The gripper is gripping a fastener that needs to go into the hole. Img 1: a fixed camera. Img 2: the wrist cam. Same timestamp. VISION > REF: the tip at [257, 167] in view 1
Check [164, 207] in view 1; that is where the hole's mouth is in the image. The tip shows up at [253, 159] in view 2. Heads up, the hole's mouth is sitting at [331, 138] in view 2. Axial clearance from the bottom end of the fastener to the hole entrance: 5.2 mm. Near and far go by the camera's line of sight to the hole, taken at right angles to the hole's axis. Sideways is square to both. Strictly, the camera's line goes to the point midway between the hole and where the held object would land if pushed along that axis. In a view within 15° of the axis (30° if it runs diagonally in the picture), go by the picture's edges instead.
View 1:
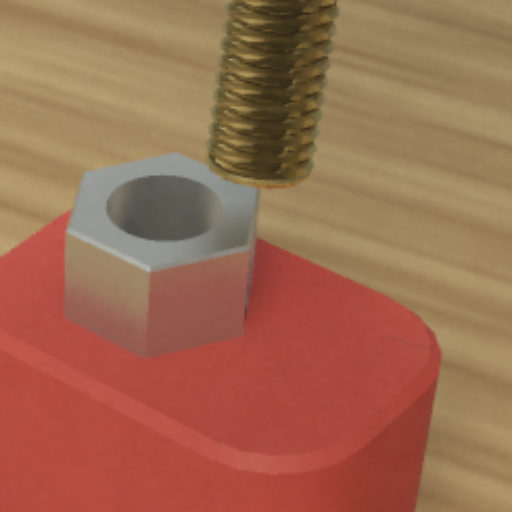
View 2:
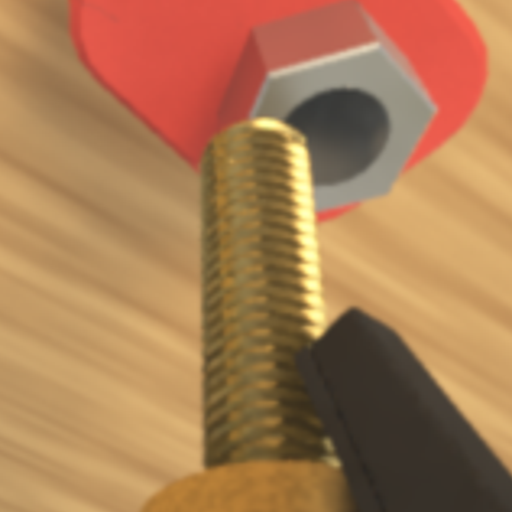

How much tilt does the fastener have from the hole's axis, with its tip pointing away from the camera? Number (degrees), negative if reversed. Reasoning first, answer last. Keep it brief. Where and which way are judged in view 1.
Tip at [257, 167]
10 mm back along its center line: [271, 81]
If it were straight, that would be at [265, 88]
The difference has a component of 8.8 px farther from the camera
At about 5.0 px/mm, that's 8.8 / 5.0 = 1.8 mm
Its rear end leans asin(1.8 / 10) = 10° that way, so its tip points closer to the camera
So: -10
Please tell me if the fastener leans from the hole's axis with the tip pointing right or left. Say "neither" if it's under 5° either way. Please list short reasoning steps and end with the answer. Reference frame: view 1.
Tip at [257, 167]
10 mm back along its center line: [271, 81]
If it were straight, that would be at [265, 88]
The difference has a component of 5.8 px right
At about 9.54 px/mm, that's 5.8 / 9.54 = 0.6 mm
Its rear end leans asin(0.6 / 10) = 3° that way, so its tip points left
So: neither
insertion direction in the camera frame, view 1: [0.05, 0.74, 0.67]
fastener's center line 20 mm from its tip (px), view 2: [261, 293]
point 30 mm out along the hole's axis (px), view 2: [402, 305]
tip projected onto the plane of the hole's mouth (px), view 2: [246, 135]
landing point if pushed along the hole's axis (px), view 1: [254, 207]
